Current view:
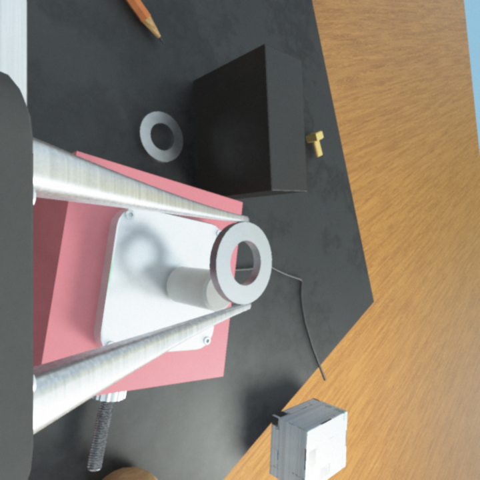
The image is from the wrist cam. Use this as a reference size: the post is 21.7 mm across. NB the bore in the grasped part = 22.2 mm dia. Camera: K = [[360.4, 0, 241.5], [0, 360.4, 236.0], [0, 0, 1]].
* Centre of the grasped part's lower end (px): [239, 262]
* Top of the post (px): [220, 291]
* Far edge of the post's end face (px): [233, 292]
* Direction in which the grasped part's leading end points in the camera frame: [-0.73, 0.01, 0.68]
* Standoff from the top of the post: 12.3 mm
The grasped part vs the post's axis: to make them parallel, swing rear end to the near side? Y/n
Yes
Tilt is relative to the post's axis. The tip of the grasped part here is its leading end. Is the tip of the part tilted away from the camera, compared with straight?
No
